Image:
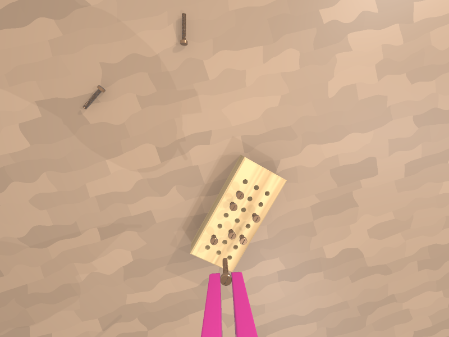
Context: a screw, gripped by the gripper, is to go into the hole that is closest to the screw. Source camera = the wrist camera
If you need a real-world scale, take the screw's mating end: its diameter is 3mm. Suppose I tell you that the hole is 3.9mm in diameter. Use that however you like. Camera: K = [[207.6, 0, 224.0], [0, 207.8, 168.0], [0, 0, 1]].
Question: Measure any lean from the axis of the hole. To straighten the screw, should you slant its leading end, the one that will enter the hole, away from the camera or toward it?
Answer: toward
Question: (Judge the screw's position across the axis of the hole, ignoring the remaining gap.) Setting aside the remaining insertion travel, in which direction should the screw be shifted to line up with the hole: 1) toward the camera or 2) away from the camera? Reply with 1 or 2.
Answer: 1
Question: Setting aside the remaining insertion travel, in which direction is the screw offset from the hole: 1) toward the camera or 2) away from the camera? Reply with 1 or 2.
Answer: 2
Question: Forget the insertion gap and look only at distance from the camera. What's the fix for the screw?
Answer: Move it toward the camera.
